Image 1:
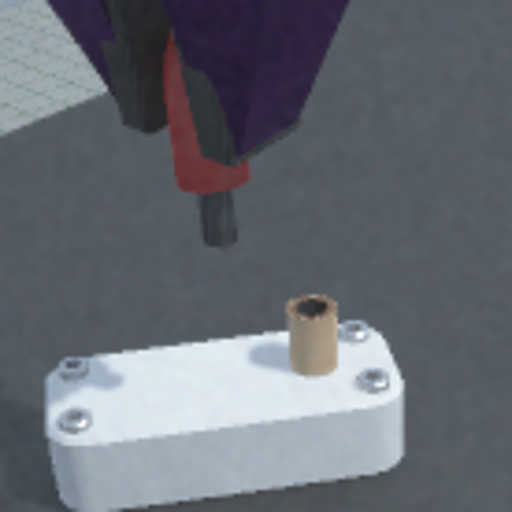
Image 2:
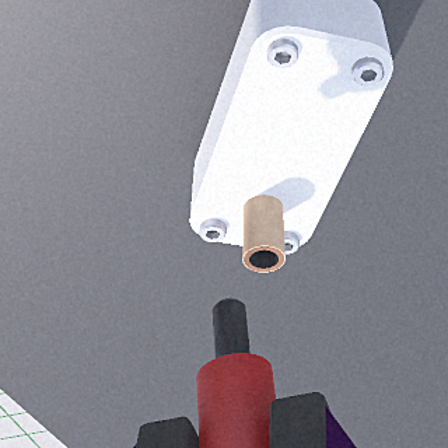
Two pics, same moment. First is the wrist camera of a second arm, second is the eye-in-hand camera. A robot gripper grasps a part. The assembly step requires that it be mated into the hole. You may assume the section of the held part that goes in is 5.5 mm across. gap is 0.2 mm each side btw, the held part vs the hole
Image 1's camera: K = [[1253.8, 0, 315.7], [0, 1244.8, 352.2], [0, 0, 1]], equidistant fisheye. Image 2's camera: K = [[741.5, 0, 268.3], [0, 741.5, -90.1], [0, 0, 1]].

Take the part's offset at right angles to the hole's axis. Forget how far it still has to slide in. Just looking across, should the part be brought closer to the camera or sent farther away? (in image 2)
farther away
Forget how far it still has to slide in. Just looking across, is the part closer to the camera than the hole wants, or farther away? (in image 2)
closer
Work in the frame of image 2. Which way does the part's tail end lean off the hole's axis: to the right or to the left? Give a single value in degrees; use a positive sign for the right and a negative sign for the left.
+6
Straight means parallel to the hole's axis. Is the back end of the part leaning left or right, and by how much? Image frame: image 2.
Right, 6°
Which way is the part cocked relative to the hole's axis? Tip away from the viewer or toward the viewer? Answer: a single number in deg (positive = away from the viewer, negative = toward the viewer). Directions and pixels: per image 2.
0
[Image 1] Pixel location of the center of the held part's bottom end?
(221, 244)
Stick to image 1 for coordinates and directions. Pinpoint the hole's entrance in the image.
(311, 307)
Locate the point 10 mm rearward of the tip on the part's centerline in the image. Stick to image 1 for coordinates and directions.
(214, 186)
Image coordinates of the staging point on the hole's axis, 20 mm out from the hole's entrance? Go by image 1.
(306, 206)
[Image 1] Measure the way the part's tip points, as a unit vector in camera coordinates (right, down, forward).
[0.08, 0.89, 0.45]
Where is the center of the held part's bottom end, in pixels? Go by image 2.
(228, 304)
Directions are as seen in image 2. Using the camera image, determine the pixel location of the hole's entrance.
(263, 259)
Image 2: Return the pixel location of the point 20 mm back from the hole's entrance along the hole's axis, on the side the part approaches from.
(265, 361)
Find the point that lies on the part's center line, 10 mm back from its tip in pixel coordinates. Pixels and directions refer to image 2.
(233, 367)
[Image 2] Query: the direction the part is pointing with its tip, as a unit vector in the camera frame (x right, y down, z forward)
[-0.13, -0.51, 0.85]
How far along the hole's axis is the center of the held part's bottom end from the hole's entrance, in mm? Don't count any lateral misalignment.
20.4 mm
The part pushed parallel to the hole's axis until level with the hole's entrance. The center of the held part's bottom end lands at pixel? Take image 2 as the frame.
(231, 200)
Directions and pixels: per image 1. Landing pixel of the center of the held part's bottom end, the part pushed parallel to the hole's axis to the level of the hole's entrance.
(230, 351)
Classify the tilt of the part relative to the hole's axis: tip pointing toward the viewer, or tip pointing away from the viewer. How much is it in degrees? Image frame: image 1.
6 deg toward
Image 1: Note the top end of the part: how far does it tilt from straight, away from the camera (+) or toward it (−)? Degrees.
6°
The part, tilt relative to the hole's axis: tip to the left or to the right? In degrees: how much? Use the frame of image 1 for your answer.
2 deg right
